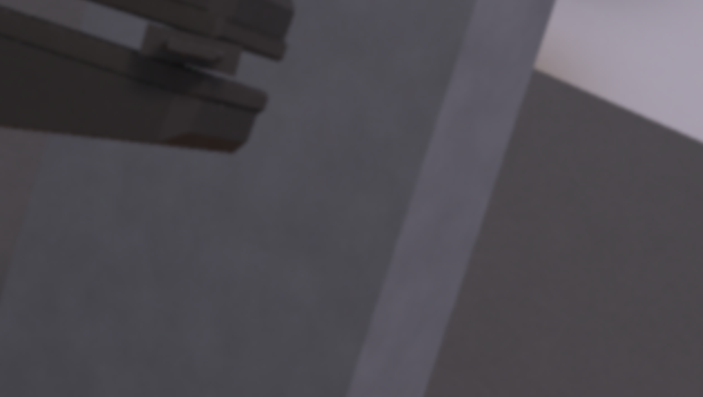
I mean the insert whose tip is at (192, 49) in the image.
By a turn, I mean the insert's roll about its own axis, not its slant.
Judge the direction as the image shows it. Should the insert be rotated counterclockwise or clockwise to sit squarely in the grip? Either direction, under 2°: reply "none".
clockwise
